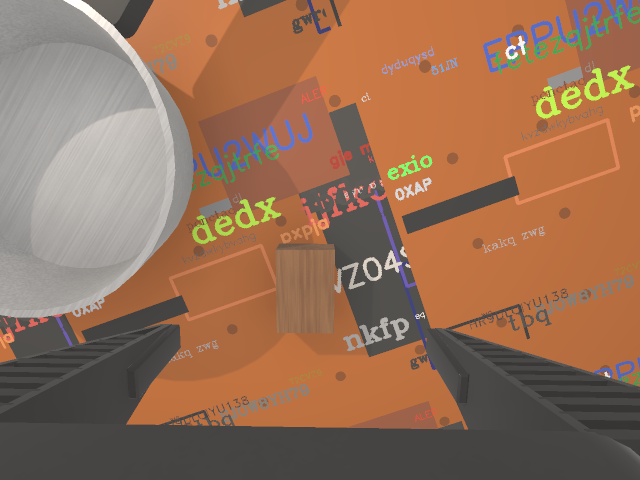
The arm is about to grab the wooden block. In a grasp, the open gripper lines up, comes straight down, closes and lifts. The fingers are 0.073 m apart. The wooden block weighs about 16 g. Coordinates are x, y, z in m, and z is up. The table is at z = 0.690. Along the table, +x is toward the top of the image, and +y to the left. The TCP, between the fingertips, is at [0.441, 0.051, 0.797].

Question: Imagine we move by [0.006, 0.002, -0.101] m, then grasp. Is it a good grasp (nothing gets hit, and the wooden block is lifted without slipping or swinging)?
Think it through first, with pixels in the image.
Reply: Open fingertips: [243, 250] and [372, 252]
Their height above the table: 0.006 m
Way in: clear.
The fingers overlap it by 0.013 m from their tips.
Width at the pads: 0.031 m
Once gripped, the pads press on it head-on.
Weight: about 16 g
Center of mass: [306, 287], 0.021 m horizontally from the middle of where it's gripped
The pads can hold that.
Answer: Yes
